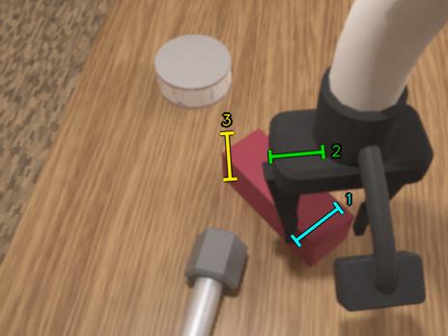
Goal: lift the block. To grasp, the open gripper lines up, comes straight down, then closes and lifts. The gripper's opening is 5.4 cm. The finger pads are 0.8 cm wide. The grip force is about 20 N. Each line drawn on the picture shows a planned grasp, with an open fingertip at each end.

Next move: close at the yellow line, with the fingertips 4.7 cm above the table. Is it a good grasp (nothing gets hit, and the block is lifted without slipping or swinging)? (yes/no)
no
